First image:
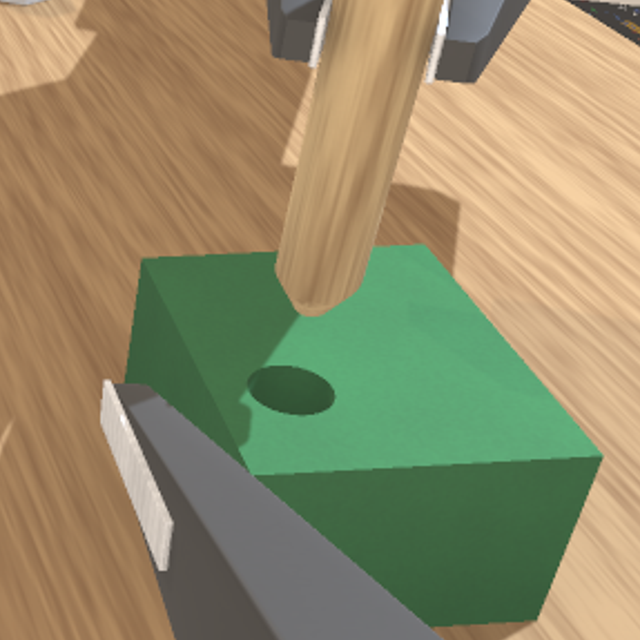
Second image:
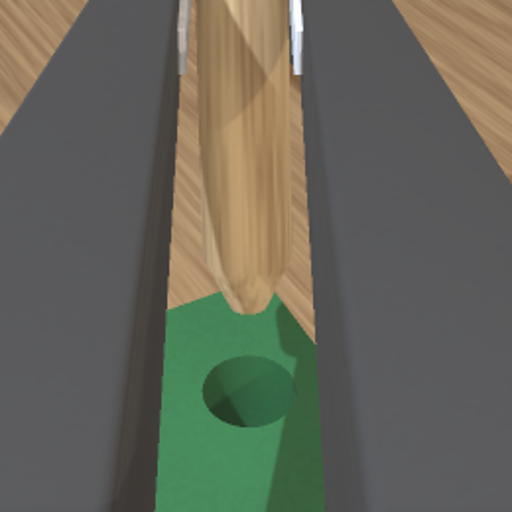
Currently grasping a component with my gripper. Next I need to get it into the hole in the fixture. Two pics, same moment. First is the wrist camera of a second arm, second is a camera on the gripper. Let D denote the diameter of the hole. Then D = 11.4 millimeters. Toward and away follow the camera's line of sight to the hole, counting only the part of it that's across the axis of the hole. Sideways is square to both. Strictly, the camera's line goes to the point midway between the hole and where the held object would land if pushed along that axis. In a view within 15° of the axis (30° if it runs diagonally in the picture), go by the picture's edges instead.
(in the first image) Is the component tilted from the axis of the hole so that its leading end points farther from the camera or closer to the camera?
Farther
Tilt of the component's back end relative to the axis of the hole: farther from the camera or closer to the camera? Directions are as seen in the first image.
Closer
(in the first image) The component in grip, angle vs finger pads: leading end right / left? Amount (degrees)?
1 degree left
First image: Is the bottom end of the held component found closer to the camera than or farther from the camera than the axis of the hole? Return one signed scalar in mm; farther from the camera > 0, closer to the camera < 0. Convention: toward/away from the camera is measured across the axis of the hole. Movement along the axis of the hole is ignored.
0.2
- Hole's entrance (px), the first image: [290, 389]
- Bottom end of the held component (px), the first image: [310, 304]
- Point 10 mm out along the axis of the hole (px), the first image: [304, 327]
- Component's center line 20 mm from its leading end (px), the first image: [339, 191]
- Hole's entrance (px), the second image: [249, 390]
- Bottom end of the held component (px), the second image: [248, 305]
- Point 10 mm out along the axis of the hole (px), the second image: [249, 327]
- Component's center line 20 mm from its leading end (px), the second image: [244, 142]
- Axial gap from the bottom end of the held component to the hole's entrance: 13.5 mm
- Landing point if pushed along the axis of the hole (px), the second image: [248, 391]
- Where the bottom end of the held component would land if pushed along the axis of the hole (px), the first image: [291, 389]
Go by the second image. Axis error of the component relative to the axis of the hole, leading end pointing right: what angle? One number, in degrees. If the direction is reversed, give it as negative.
1
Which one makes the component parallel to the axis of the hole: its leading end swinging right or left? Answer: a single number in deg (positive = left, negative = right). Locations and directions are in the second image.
1
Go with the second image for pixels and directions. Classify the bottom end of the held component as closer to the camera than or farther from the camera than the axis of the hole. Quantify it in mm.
0.2 mm closer
